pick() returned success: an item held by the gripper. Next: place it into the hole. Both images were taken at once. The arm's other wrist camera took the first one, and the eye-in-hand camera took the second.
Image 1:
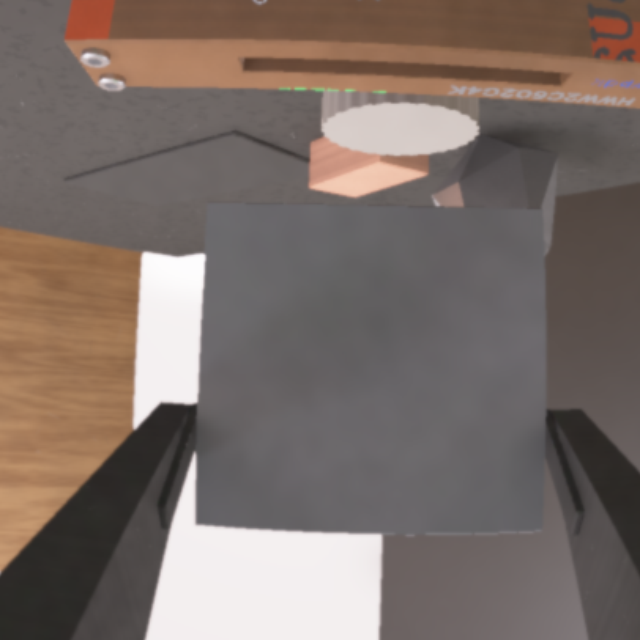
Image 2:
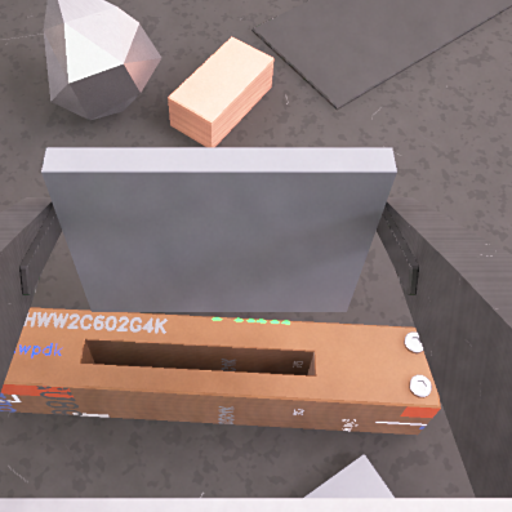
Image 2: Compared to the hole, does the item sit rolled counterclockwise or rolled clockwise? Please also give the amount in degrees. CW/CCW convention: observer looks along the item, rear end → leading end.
Counterclockwise, 3°

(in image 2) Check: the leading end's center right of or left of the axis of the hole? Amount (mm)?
Right, 6.5 mm

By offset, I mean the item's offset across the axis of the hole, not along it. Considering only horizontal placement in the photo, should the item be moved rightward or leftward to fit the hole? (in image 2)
It should be moved leftward.

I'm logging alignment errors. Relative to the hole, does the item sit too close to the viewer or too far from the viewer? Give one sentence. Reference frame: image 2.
It sits too far from the viewer.

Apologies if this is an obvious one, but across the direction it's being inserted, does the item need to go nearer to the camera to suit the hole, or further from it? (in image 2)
nearer

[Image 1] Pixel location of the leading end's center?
(375, 208)

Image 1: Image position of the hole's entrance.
(408, 70)

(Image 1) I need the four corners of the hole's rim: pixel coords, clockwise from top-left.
(239, 57), (572, 73), (561, 87), (243, 72)

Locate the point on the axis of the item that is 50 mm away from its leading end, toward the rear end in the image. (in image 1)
(370, 456)

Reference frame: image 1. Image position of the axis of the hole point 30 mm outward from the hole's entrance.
(408, 209)

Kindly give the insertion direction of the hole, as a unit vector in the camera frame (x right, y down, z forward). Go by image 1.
[0.02, -0.97, 0.23]

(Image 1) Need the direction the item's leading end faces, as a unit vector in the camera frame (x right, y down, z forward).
[0.02, -0.97, 0.23]

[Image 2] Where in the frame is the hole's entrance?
(198, 357)

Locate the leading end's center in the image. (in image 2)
(219, 301)

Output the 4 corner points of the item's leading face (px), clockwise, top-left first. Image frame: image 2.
(94, 291), (344, 291), (346, 312), (91, 312)

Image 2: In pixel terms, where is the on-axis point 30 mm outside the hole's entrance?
(195, 316)

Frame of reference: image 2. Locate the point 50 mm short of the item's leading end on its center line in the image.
(219, 202)

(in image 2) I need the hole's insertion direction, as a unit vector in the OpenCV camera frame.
[0.00, 0.61, 0.79]

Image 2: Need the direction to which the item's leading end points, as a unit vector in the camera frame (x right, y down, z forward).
[0.00, 0.61, 0.79]

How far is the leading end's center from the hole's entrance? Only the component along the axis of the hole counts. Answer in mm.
28.7 mm

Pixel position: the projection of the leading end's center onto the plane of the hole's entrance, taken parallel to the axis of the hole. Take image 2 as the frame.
(219, 341)

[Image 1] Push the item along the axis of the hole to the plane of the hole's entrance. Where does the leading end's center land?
(377, 78)
